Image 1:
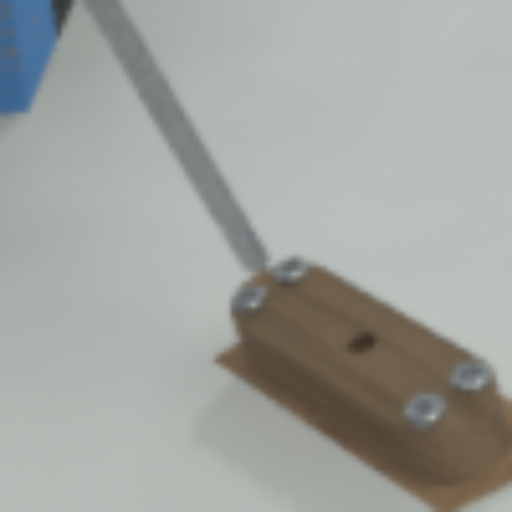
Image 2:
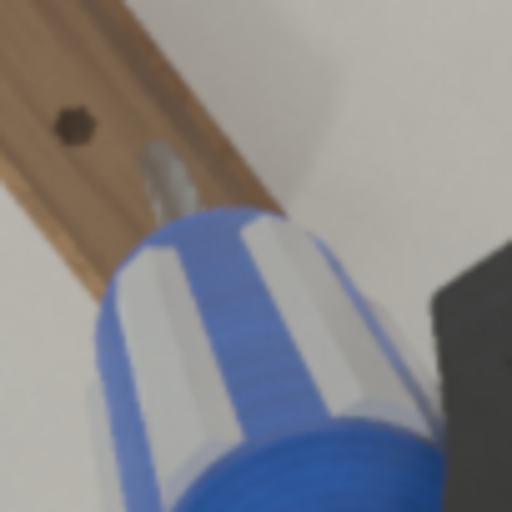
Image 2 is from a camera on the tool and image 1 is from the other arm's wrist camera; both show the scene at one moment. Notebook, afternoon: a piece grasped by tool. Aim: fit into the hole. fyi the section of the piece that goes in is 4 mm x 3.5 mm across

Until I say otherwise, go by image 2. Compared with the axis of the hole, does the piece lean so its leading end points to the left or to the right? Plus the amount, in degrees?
6° left
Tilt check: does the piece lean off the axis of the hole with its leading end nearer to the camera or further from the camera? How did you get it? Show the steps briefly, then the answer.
Leading end at (158, 158)
50 mm back along its center line: (207, 283)
If it were straight, that would be at (113, 344)
The difference has a component of 82.2 px nearer to the camera
At about 12.5 px/mm, that's 82.2 / 12.5 = 6.6 mm
Its tail end leans asin(6.6 / 50) = 8° that way, so its leading end points further from the camera
So: further
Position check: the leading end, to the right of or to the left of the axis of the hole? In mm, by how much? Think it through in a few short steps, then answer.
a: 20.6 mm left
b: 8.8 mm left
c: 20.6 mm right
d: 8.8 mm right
Leading end at (158, 158), hole at (75, 126)
Gap along the axis ≈ 18.3 mm
Pushed straight in, it lands at (169, 109)
Its miss has a component of 84.9 px to the right
Scale that way ≈ 9.65 px/mm
Offset = 84.9 / 9.65 = 8.8 mm
So: d
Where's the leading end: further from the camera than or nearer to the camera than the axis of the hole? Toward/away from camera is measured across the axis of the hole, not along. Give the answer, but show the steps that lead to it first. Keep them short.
Image 2: leading end at (158, 158), hole at (75, 126)
Image 1: leading end at (257, 264), hole at (360, 342)
Let g be the gap along the axis, d the offset away from image 2's camera, and s the offset to the right in image 2
s ≈ 8.8 mm
In image 2 it looks 0.1 mm out along the axis: 0.29 g + 0.96 d - 0.06 s = 0.1
In image 1 it looks 14.5 mm out along the axis: 0.8 g + 0.54 d + 0.27 s = 14.5
Solving: g = 18.5 mm, d = -4.9 mm
So: nearer
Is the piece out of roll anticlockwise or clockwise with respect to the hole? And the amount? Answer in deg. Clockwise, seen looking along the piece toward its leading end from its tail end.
Can't tell exactly from this view: somewhere between 21° clockwise and 11° anticlockwise. A closer look or another angle would help.
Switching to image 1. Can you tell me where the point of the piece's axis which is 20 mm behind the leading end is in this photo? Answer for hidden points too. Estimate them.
(194, 159)
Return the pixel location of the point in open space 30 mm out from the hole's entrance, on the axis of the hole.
(304, 170)
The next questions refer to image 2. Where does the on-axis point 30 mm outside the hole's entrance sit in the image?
(42, 214)
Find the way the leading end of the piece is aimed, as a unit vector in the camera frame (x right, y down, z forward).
[-0.14, -0.15, 0.98]
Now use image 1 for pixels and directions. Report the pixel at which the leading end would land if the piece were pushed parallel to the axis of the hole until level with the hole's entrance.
(293, 366)
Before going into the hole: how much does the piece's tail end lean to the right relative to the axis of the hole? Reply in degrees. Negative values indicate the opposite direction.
-9
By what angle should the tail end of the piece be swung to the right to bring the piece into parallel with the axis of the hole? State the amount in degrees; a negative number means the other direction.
9
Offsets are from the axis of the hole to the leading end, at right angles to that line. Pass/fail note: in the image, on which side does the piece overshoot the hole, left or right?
Left
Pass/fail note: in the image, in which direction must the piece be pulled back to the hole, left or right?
Right
